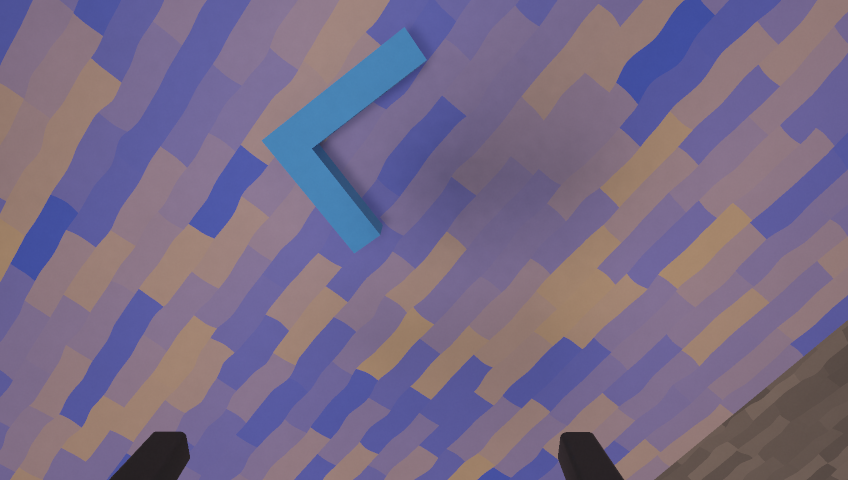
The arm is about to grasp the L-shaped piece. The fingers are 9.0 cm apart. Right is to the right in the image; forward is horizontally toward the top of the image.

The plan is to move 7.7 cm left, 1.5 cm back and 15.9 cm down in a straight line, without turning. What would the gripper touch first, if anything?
Nothing
